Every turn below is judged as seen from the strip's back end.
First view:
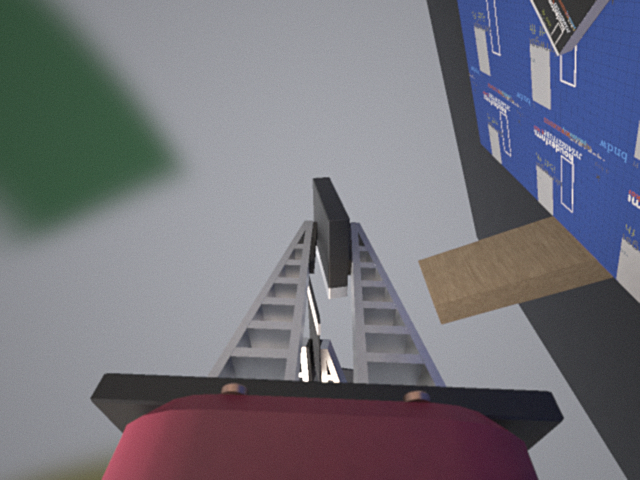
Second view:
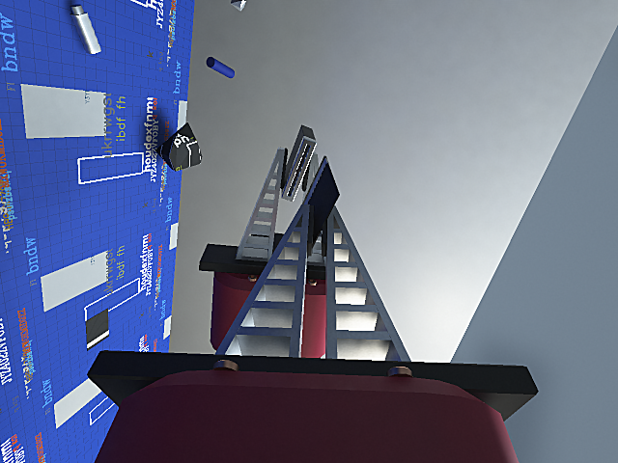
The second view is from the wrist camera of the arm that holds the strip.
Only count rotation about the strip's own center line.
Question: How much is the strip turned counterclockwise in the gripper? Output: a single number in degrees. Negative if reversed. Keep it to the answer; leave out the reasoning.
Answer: -22
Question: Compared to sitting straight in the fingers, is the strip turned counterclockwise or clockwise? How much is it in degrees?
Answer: 22° clockwise
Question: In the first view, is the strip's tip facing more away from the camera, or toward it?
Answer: toward
